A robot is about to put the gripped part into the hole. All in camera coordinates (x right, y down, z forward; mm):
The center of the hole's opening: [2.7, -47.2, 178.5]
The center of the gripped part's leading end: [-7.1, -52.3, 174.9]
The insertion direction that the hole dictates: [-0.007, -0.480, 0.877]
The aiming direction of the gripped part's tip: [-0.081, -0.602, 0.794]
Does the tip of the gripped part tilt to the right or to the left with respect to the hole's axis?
Left
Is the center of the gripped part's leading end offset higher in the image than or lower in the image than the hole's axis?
Higher
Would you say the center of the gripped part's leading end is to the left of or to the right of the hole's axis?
Left
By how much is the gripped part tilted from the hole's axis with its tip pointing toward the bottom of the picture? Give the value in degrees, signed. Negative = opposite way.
-8.4
